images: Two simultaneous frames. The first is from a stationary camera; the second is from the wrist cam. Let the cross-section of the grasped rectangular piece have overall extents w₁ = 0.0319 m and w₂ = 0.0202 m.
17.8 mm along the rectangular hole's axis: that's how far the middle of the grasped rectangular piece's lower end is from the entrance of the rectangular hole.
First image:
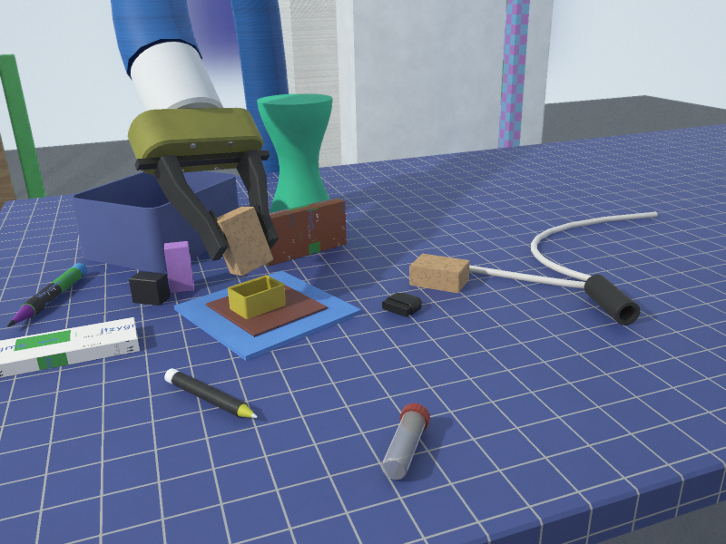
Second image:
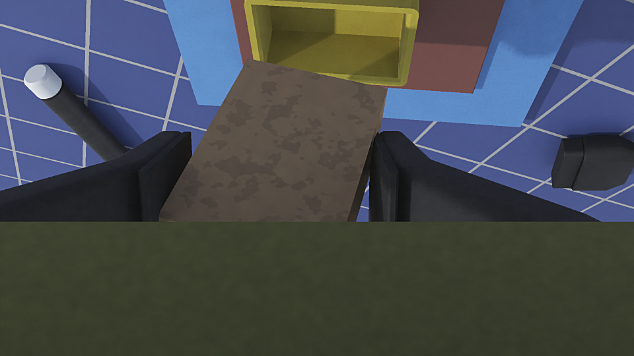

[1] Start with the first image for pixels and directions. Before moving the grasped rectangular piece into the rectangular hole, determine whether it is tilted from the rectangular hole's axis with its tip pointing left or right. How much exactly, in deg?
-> right, 15°

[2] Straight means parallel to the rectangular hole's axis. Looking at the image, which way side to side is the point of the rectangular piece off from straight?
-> Right

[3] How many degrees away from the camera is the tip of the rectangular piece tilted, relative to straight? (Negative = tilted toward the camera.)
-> -6°

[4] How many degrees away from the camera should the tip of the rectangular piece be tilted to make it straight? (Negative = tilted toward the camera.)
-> 6°

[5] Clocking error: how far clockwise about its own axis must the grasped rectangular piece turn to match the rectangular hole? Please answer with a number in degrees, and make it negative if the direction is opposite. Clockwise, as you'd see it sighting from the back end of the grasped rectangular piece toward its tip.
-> -2

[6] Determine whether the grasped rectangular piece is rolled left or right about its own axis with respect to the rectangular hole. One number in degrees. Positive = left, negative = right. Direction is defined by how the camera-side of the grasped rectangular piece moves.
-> 2

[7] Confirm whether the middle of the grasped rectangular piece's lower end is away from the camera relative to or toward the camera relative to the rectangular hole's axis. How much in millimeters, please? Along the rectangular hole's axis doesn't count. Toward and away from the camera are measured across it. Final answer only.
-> toward, 1.1 mm
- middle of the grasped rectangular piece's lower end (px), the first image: [252, 267]
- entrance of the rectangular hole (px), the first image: [256, 286]
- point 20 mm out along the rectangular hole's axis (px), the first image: [253, 264]
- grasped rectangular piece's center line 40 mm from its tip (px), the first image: [235, 222]
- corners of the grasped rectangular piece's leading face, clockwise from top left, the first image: [232, 274], [261, 259], [272, 260], [242, 276]
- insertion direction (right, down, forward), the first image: [0.02, 0.92, 0.39]
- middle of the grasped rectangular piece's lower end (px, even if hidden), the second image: [315, 104]
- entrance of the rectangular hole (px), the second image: [330, 46]
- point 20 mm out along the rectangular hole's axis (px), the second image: [322, 112]
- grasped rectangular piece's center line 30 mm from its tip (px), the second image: [275, 200]
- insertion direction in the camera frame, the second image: [0.10, -0.87, 0.47]
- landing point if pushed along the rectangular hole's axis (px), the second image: [323, 46]
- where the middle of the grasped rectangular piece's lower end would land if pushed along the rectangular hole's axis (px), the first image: [254, 286]

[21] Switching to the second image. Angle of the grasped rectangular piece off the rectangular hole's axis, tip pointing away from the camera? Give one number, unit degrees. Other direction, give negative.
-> 12
